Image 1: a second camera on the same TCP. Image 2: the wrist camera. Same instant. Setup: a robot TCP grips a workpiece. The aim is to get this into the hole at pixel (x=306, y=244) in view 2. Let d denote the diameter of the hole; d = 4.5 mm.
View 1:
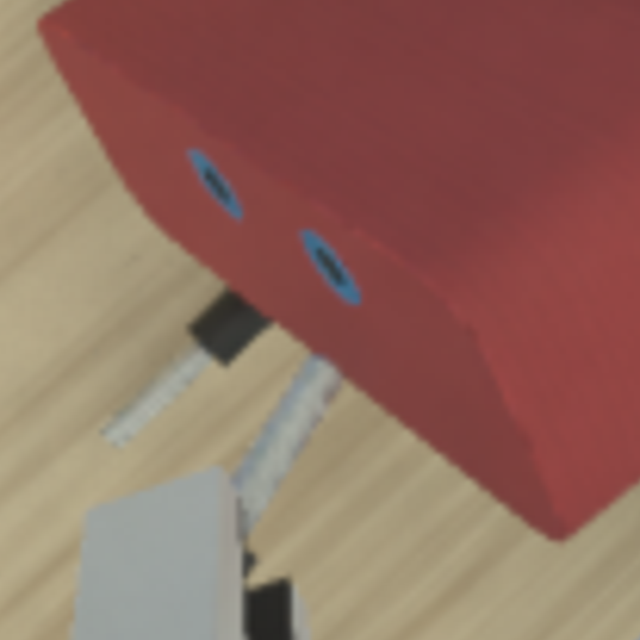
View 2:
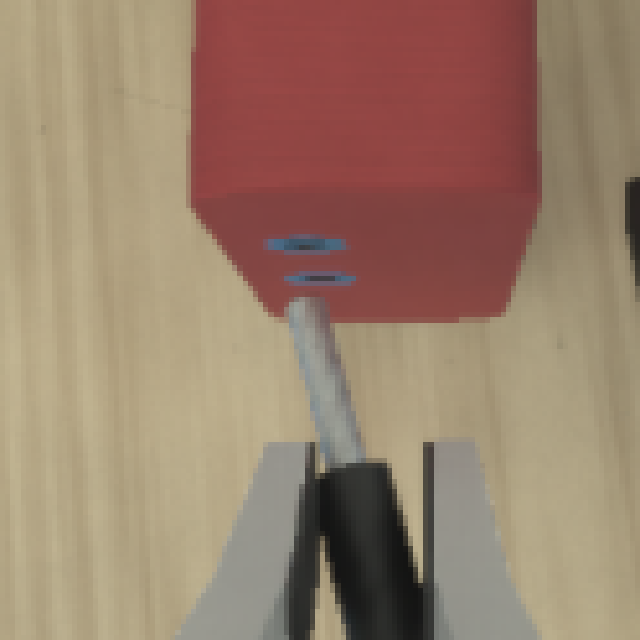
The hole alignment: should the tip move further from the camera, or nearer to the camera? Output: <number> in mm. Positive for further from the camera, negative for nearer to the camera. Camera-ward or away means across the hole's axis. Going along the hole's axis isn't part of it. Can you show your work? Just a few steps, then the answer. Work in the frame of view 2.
View 2: tip at (304, 299), hole at (306, 244)
View 1: tip at (329, 362), hole at (330, 266)
Let g be the gap along the axis, d the offset away from view 2's camera, and s the offset to the right in view 2
s ≈ -0.1 mm
In view 2 it looks 5.3 mm out along the axis: 0.98 g + 0.17 d = 5.3
In view 1 it looks 6.6 mm across the axis (down is positive): -0.66 d + 0.75 s = 6.6
Solving: g = 7.2 mm, d = -10.1 mm
=> 10.1

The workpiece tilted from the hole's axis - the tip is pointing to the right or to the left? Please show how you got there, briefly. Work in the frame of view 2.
Tip at (304, 299)
30 mm back along its center line: (382, 606)
If it were straight, that would be at (301, 625)
The difference has a component of 79.5 px to the right
At about 11.04 px/mm, that's 79.5 / 11.04 = 7.2 mm
Its tail end leans asin(7.2 / 30) = 14° that way, so its tip points to the left
=> left

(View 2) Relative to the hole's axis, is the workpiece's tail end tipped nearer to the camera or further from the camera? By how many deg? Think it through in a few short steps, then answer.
If it were straight, the workpiece would be seen about 82° from end-on
It's seen about 68° from end-on
Its tail end leans 82 - 68 = 14° nearer to the camera, so its tip points further from the camera
=> 14° nearer
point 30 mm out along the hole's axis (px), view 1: (69, 462)
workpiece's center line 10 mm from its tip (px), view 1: (269, 458)
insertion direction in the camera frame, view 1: [0.79, -0.59, 0.18]
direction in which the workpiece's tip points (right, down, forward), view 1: [0.53, -0.83, 0.20]
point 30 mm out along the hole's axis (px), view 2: (302, 544)
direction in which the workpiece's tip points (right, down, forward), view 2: [-0.27, -0.84, 0.47]
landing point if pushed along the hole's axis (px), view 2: (305, 226)
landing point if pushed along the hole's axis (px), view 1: (392, 314)

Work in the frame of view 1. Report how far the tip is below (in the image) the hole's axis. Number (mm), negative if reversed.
6.8

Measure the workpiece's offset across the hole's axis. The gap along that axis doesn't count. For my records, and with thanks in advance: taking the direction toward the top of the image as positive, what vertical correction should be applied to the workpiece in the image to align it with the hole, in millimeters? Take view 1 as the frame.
+6.8 mm
